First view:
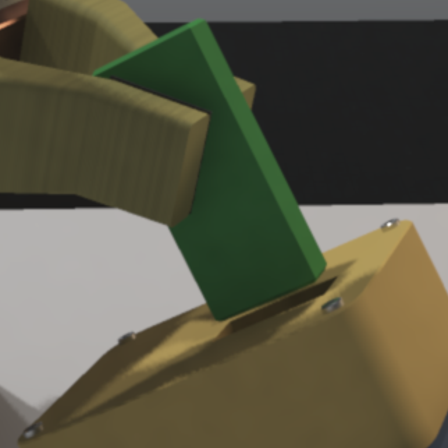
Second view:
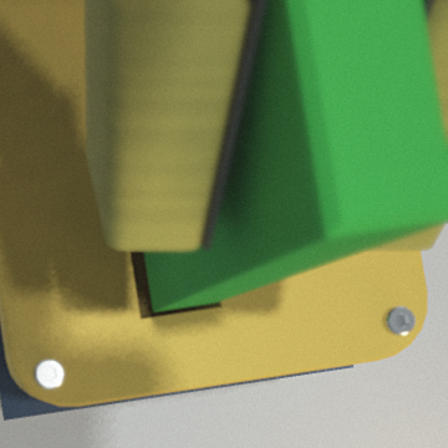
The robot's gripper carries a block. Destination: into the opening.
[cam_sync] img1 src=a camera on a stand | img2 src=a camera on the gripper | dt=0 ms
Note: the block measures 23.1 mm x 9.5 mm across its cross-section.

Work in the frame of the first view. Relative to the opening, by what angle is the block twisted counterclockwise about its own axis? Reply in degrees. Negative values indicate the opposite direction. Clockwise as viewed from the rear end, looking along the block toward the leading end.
0
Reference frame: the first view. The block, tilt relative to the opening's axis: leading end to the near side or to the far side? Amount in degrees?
0 degrees
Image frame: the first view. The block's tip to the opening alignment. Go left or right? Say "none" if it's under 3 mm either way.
none
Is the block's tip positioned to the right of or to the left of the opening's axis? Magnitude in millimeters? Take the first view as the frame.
Right, 1 mm
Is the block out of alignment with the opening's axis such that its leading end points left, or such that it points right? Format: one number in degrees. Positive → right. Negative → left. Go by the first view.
0
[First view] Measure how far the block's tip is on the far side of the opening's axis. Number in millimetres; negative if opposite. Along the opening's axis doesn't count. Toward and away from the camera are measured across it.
0
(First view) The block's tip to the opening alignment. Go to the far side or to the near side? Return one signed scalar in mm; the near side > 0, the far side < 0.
0
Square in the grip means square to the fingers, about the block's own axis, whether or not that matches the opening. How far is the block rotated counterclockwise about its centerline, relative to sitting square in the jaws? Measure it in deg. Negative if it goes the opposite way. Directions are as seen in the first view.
+9
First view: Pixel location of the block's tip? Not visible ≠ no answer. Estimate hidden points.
[273, 296]
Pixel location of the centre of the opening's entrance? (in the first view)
[275, 308]
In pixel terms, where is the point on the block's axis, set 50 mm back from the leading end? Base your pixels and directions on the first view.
[159, 71]
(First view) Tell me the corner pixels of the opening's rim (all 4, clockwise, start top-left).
[229, 321], [339, 275], [324, 294], [211, 342]
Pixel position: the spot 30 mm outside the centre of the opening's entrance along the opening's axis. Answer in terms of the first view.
[208, 174]
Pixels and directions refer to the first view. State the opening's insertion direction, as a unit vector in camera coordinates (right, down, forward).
[0.45, 0.89, 0.10]
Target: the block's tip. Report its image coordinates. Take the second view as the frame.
[171, 230]
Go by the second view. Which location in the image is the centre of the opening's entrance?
[167, 228]
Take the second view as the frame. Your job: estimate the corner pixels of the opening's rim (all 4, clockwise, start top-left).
[113, 150], [194, 137], [221, 307], [140, 319]
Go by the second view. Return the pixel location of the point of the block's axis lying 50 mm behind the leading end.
[332, 95]
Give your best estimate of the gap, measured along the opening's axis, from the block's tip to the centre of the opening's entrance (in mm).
3 mm
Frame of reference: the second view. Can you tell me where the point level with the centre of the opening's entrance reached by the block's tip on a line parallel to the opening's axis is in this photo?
[167, 233]
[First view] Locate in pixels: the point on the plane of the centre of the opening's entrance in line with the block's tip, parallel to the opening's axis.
[279, 307]
